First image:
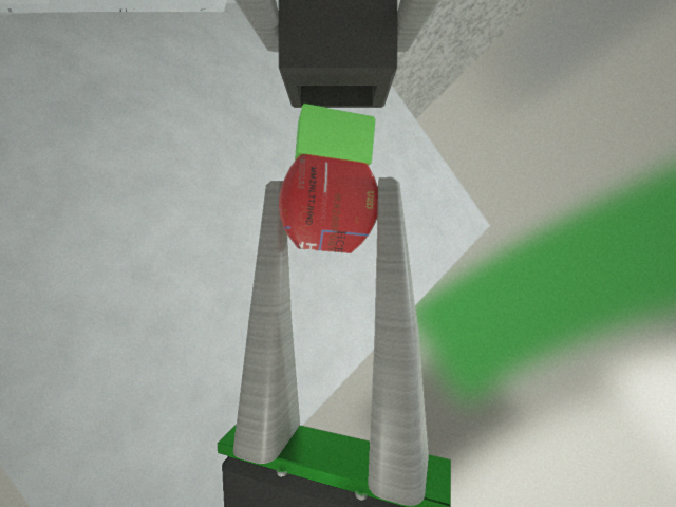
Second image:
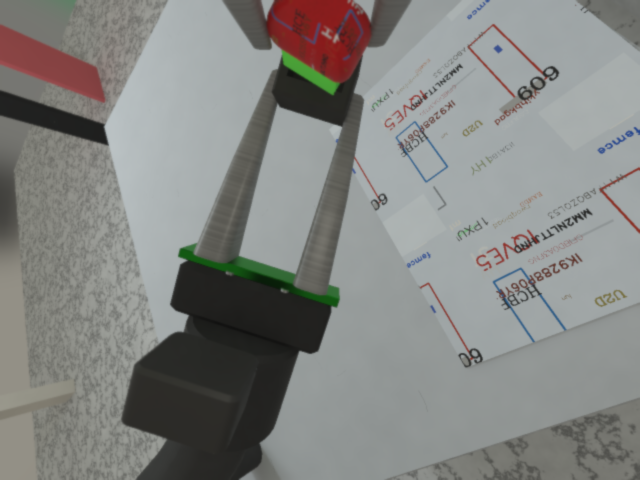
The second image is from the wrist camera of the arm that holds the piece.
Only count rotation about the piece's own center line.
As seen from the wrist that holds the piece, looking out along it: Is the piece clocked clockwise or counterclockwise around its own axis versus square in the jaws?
Clockwise
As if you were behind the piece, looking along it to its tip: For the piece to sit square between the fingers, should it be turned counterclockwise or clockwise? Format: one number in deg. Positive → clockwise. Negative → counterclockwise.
-31
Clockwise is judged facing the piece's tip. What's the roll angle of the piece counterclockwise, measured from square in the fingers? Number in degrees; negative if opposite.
31
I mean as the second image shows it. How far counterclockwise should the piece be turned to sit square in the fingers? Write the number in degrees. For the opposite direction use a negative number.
31
